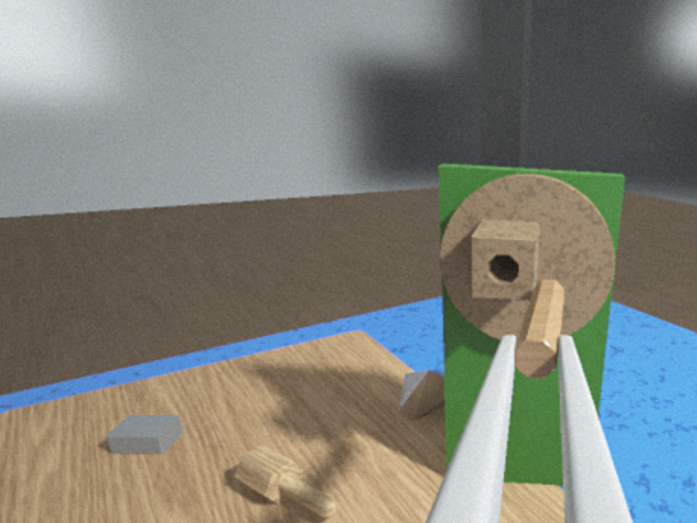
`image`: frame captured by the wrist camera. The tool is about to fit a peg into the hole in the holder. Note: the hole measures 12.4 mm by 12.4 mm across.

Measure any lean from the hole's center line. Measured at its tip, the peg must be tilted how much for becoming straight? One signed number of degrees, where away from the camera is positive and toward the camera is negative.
-3°
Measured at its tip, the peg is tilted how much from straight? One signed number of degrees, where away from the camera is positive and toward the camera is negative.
+3°
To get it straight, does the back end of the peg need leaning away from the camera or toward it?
Away from the camera
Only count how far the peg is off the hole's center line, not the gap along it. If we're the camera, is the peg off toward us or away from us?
away from us
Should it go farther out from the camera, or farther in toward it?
Farther in toward the camera, 5.1 mm.
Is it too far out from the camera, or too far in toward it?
Too far out from the camera, 5.1 mm.
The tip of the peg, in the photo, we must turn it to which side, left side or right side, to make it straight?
left
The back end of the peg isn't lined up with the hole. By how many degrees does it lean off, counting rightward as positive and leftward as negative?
-3°
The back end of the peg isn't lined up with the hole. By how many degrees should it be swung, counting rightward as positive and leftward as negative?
+3°
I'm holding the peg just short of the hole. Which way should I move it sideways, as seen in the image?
Left.
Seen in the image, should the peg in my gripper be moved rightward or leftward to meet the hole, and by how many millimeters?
Leftward, 19.9 mm
